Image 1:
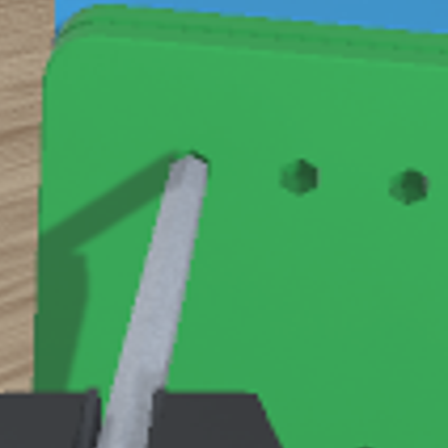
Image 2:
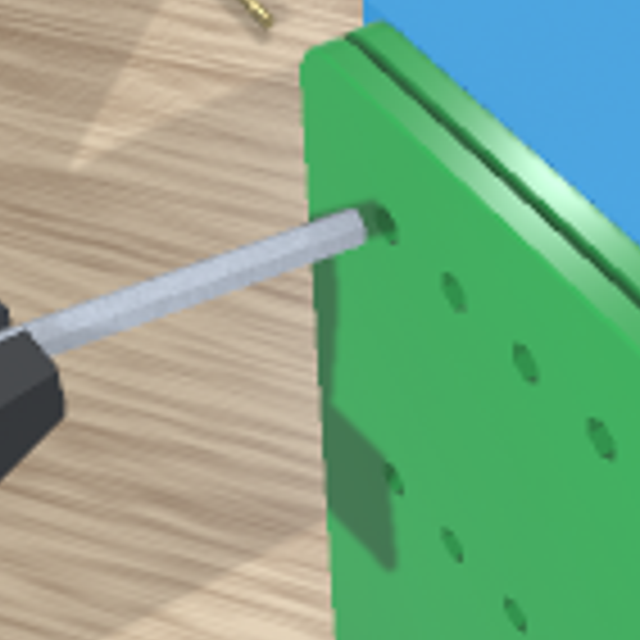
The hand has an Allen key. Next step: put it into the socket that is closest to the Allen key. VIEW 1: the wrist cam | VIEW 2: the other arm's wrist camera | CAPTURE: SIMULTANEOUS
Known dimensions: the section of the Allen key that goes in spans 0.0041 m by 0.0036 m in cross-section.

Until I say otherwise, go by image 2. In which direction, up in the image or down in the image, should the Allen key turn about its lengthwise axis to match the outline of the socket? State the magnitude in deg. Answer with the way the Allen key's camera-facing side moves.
Hard to tell from this view: somewhere between 5° up and 24° down. A closer look or another angle would help.
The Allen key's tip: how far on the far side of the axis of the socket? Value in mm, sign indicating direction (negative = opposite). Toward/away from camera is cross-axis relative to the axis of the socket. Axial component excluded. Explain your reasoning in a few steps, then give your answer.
Image 2: tip at (357, 225), socket at (386, 225)
Image 1: tip at (189, 171), socket at (189, 168)
Let g be the gap along the axis, d the offset away from image 2's camera, and s the offset downward in image 2
s ≈ -1.2 mm
In image 2 it looks 2.6 mm out along the axis: 0.92 g + 0.4 d = 2.6
In image 1 it looks 0.0 mm across the axis (right is positive): -0.66 d + 0.75 s = 0.0
Solving: g = 3.4 mm, d = -1.4 mm
Answer: -1.4
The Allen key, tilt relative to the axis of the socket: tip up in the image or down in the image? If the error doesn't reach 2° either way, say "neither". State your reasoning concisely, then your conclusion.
Tip at (357, 225)
30 mm back along its center line: (83, 323)
If it were straight, that would be at (92, 347)
The difference has a component of 25.2 px up in the image
At about 10.6 px/mm, that's 25.2 / 10.6 = 2.4 mm
Its tail end leans asin(2.4 / 30) = 5° that way, so its tip points down in the image
Answer: down
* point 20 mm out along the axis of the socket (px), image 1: (173, 291)
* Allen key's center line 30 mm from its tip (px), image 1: (144, 364)
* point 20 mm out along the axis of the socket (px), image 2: (216, 304)
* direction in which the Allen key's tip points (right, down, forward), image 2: [0.86, -0.34, 0.39]
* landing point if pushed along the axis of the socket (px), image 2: (386, 212)
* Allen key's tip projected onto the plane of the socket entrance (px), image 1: (192, 153)
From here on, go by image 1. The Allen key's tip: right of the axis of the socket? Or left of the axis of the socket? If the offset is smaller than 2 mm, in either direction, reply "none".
none
